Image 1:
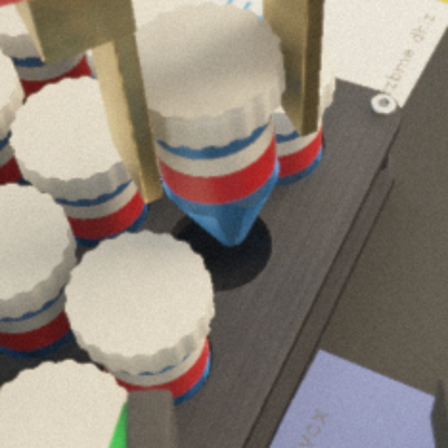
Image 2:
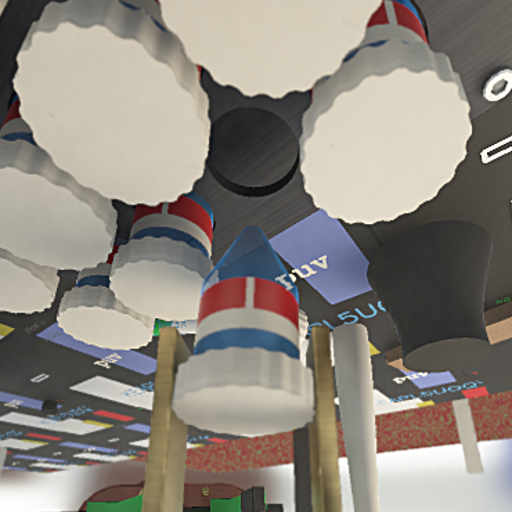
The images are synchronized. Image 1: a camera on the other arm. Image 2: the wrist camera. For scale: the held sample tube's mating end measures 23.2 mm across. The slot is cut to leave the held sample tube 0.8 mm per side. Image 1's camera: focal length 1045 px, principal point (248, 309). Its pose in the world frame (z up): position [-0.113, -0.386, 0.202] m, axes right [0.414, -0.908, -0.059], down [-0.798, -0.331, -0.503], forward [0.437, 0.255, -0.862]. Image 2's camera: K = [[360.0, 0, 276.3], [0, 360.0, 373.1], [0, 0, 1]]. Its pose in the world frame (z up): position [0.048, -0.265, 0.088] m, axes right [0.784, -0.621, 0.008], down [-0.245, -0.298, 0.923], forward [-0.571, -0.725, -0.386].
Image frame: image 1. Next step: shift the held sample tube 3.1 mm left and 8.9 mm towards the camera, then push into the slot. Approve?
No. That move goes the wrong way. Tilt the held sample tube's rear end 3 deg towards the camera, pivoting on its tip. Shift the held sample tube 3.1 mm left and 8.9 mm away from the camera. Then slide it straight in.
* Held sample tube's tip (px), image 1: (231, 234)
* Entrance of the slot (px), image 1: (219, 246)
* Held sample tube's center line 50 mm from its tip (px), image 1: (200, 62)
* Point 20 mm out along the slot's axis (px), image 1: (211, 195)
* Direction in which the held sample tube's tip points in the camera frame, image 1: [0.10, 0.55, 0.83]
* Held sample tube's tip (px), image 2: (252, 234)
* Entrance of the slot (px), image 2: (251, 157)
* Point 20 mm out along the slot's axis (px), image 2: (250, 215)
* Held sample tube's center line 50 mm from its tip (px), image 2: (245, 410)
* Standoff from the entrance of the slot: 16.9 mm
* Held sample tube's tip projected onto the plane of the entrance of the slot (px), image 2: (253, 188)
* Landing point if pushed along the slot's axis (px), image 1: (237, 276)
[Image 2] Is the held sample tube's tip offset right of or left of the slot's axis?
Right
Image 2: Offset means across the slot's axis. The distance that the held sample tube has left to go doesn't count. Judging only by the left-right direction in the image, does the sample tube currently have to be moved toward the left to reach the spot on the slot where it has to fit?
Yes
